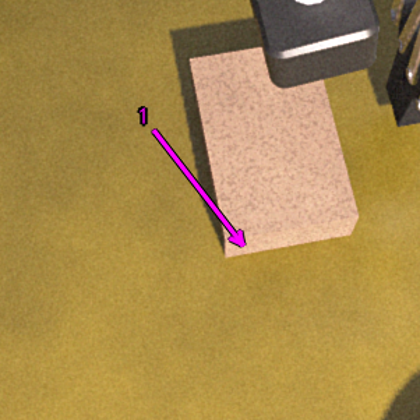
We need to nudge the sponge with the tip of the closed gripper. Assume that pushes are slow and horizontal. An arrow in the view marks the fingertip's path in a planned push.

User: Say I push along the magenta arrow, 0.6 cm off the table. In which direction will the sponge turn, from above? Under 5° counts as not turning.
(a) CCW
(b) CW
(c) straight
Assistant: a

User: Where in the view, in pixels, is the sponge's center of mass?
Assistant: [269, 146]

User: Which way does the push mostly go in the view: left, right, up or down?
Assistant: down

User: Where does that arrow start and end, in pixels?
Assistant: From [154, 131] to [242, 244]
